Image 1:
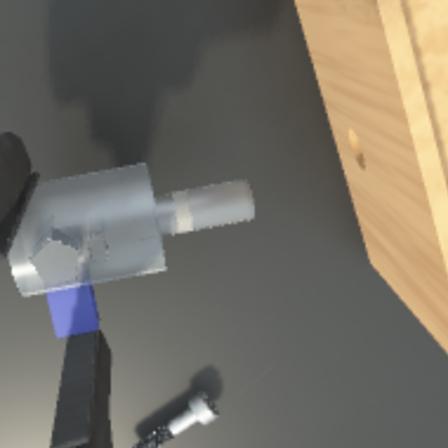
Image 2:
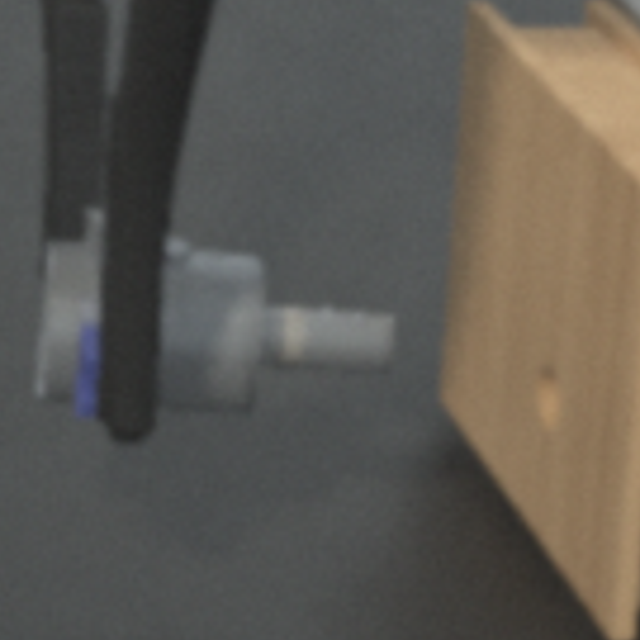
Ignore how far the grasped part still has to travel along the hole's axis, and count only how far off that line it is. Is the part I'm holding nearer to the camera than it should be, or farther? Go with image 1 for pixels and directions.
It's nearer than it should be.
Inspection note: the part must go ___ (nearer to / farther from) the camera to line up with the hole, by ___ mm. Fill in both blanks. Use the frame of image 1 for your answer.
Farther from, 6.5 mm
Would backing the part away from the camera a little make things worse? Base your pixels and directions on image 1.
No
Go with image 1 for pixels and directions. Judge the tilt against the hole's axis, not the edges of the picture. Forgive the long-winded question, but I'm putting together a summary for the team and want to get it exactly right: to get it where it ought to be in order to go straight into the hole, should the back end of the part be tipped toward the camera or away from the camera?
Away
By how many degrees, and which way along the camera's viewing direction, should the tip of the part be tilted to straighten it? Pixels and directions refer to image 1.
6° toward the camera
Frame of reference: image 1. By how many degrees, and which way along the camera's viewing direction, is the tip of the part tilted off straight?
6° away from the camera
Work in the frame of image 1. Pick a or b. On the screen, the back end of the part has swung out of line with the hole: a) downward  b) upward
b
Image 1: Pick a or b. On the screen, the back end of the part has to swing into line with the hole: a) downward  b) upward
a
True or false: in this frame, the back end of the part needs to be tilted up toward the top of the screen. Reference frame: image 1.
False
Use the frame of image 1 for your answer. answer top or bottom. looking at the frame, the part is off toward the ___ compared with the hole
bottom
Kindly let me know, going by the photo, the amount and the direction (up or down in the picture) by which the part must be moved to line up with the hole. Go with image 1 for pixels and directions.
Up, 1.7 mm
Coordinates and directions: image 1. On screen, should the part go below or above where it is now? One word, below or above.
above
